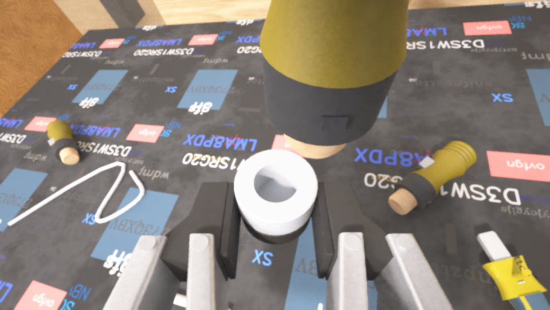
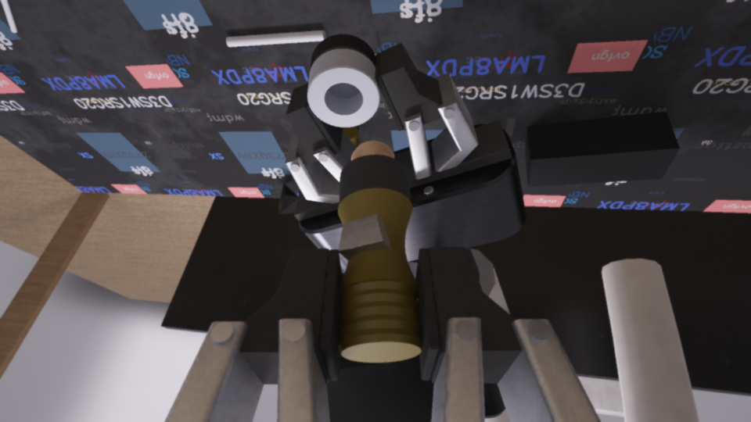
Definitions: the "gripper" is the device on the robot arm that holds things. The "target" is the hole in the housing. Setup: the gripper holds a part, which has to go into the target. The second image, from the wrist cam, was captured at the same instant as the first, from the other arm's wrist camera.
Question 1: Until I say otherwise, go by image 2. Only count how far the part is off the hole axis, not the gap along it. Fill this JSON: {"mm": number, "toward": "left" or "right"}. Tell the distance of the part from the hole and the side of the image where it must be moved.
{"mm": 10.4, "toward": "left"}
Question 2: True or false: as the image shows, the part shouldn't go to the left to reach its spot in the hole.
False
